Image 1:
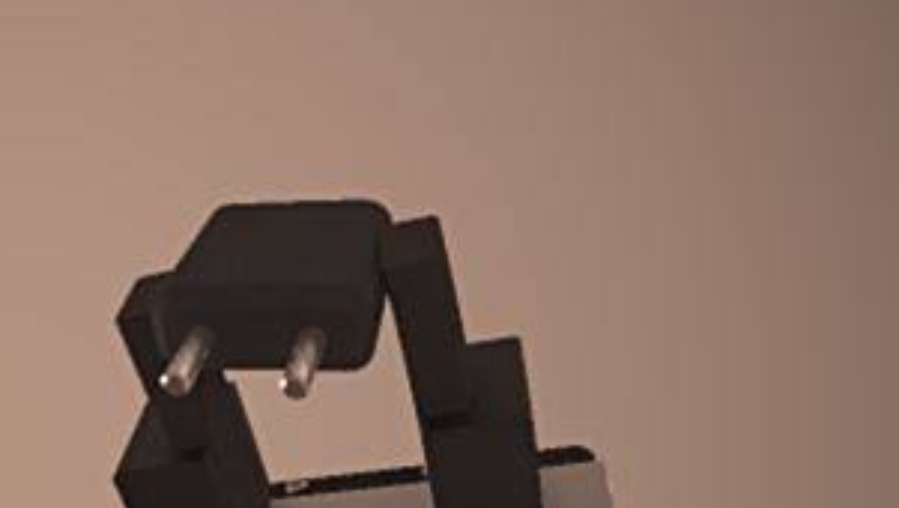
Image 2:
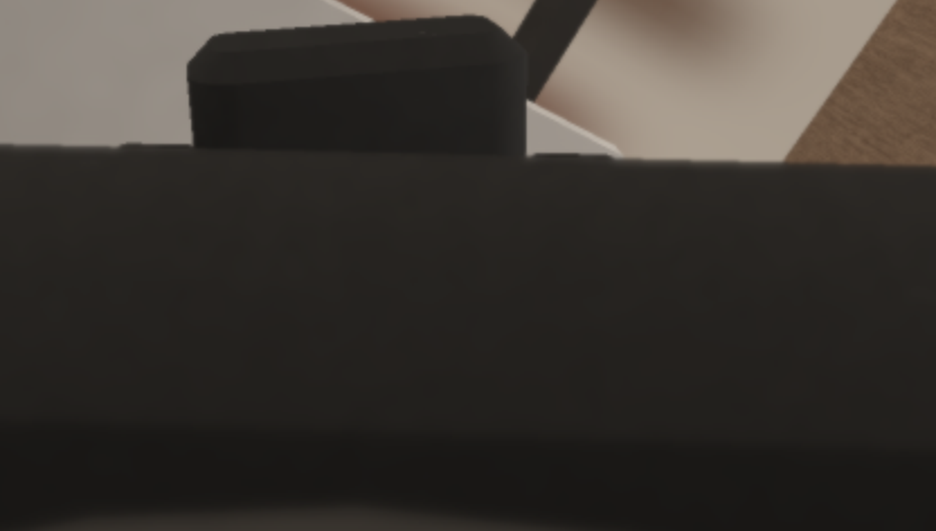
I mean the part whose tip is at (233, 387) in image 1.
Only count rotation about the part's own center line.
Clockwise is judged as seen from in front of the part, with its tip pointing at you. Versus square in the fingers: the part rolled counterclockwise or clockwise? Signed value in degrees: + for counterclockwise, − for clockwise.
-10
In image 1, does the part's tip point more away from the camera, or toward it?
toward
